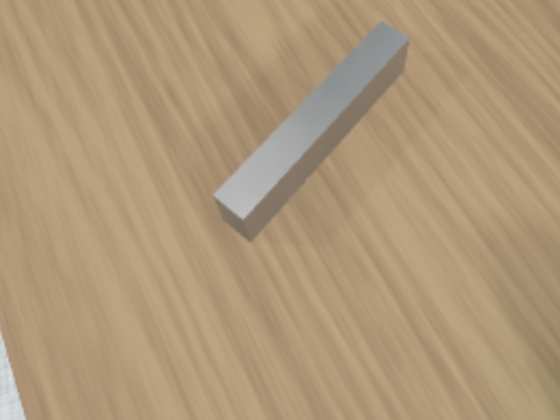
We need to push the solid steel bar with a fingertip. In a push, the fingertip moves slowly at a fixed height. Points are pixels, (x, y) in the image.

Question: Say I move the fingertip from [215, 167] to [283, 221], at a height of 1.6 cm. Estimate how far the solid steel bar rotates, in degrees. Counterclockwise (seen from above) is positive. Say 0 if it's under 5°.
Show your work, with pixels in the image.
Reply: In the image, it goes mostly right.
The center of mass is at [319, 125].
The push's line passes below the center of mass.
Pushing right, below the center of mass, turns it counterclockwise.
Answer: 26
